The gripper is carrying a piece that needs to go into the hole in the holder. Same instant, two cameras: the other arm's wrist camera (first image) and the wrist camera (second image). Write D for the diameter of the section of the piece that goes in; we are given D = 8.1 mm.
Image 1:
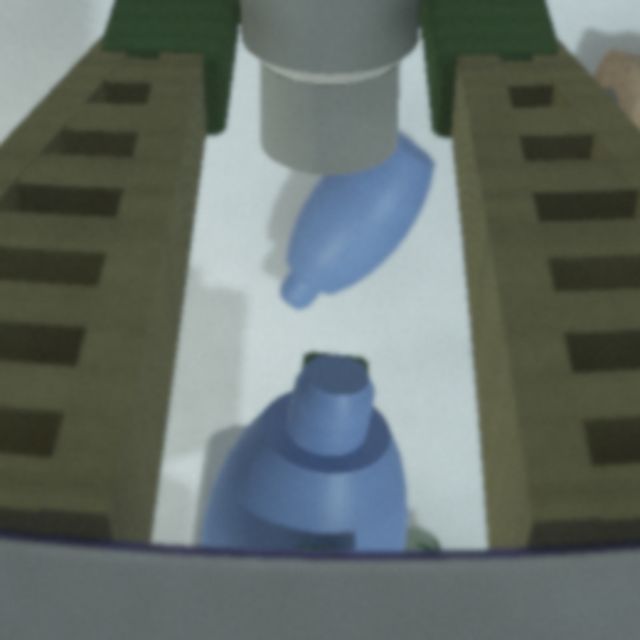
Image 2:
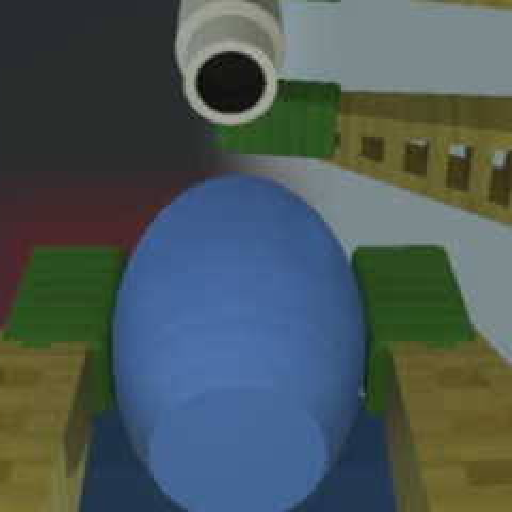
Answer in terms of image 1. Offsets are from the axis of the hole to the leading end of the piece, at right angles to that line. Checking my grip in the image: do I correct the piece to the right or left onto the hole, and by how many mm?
Left, 1.3 mm
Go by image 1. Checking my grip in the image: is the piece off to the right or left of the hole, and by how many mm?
Right, 1.3 mm
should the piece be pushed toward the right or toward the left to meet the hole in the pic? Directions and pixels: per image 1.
toward the left
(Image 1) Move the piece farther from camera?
Yes
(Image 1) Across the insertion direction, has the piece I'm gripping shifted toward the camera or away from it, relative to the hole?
It has shifted toward the camera.
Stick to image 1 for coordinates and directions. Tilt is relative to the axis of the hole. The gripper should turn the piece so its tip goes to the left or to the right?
So the tip goes to the left.
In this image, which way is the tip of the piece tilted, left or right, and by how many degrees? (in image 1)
Right, 7 degrees
